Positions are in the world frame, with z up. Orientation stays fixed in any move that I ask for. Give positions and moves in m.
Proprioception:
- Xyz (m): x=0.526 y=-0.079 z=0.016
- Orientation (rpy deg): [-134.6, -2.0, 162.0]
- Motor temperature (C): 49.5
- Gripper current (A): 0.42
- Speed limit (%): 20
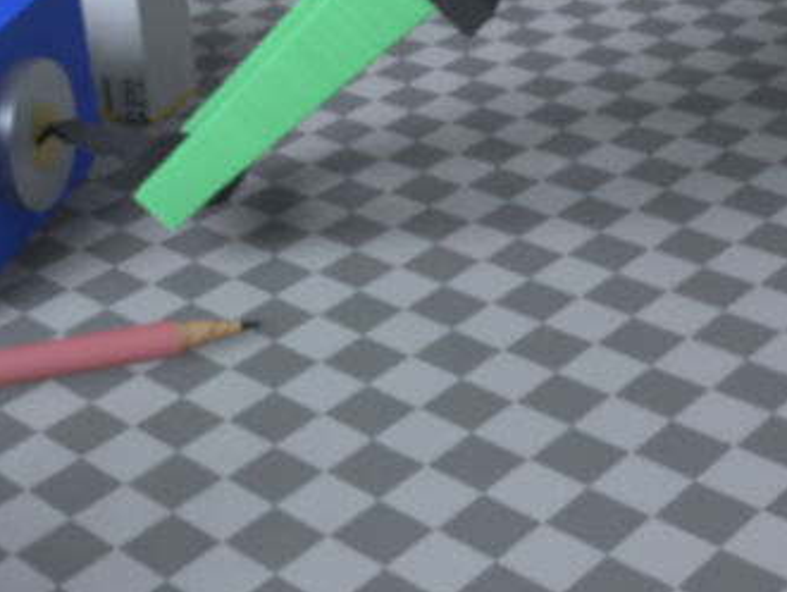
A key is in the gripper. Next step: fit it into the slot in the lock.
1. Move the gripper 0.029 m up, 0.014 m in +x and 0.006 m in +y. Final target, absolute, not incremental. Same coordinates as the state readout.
x=0.540 y=-0.073 z=0.045
